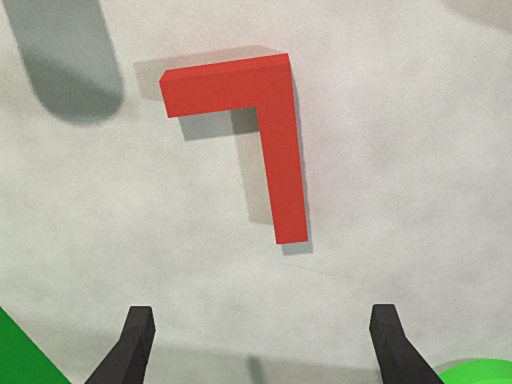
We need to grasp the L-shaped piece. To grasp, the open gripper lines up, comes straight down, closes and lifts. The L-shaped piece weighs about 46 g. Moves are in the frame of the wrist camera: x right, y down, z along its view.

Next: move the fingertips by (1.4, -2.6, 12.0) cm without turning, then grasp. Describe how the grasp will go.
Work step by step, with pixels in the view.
Open fingertips: (223, 217) and (342, 215)
Their height above the table: 0.7 cm
Way in: clear.
The fingers overlap it by 1.2 cm from their tips.
Width at the pads: 1.8 cm
Once gripped, the pads press on it head-on.
Weight: about 46 g
Center of mass: (261, 137), 5.4 cm horizontally from the middle of where it's gripped
The pads can hold that.
Answer: It's held firmly, and lifts cleanly.

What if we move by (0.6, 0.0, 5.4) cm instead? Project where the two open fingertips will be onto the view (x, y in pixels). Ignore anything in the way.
(194, 284) and (352, 283)

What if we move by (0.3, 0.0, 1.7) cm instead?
(173, 304) and (367, 303)

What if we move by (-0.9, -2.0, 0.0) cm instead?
(127, 255) and (343, 253)
